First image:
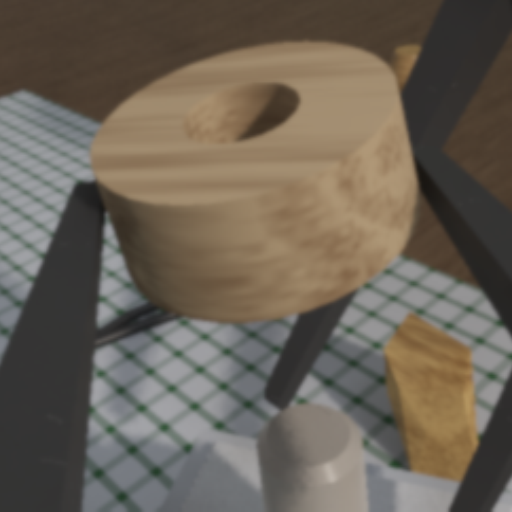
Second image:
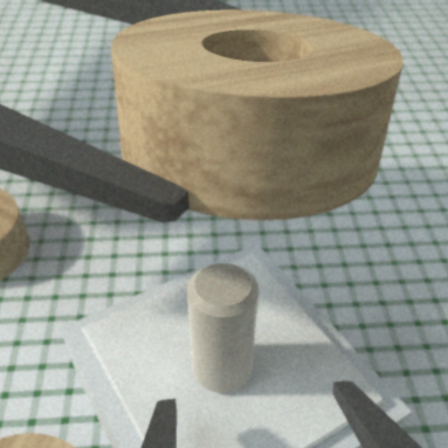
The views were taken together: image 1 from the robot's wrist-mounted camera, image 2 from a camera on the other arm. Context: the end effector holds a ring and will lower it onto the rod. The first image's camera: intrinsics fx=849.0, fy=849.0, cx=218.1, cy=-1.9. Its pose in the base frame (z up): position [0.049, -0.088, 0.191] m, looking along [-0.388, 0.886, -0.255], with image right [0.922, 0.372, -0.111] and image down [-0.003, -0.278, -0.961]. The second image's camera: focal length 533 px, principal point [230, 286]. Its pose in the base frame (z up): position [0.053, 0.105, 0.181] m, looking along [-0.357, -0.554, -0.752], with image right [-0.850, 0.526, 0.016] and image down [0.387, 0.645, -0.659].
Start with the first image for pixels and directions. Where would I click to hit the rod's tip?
[308, 433]
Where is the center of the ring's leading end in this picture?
[270, 217]
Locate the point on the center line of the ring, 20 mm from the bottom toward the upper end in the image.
[241, 113]
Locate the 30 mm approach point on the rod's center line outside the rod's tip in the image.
[293, 283]
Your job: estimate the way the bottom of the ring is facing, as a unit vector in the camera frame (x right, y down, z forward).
[0.25, 0.91, 0.32]
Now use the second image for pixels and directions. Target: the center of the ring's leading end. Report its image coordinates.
[250, 153]
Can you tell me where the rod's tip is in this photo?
[223, 283]
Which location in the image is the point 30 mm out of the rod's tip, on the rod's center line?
[223, 190]
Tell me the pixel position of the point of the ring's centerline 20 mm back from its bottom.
[256, 47]
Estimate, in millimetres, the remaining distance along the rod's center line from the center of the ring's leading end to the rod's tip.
40 mm
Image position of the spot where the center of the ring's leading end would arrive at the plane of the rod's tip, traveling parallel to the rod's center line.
[243, 285]
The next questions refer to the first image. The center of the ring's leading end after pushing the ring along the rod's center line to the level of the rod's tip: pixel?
[291, 416]
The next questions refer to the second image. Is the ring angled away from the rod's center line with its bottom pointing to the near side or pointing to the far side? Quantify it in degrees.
Near side, 9.2°
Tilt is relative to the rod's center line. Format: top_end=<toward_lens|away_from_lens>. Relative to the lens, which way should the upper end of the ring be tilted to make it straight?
top_end=toward_lens
